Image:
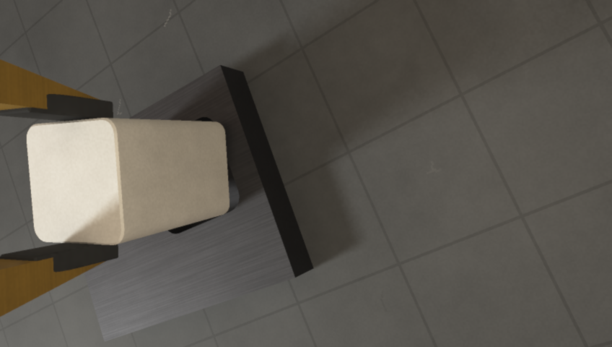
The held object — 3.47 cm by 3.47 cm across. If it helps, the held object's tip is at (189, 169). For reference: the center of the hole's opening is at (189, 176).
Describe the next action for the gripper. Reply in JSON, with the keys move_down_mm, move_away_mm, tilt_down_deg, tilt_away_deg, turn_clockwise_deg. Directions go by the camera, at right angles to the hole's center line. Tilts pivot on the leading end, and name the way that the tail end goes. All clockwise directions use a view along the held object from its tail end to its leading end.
{"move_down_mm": 2.7, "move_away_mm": 1.4, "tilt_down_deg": -3, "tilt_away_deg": 1, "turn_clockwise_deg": -20}
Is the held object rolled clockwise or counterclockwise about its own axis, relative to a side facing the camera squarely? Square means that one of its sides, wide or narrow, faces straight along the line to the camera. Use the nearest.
clockwise
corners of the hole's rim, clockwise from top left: (140, 150), (210, 111), (243, 205), (168, 237)
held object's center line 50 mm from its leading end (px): (84, 181)
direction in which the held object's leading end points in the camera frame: [0.39, -0.08, 0.92]
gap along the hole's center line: 1.3 mm
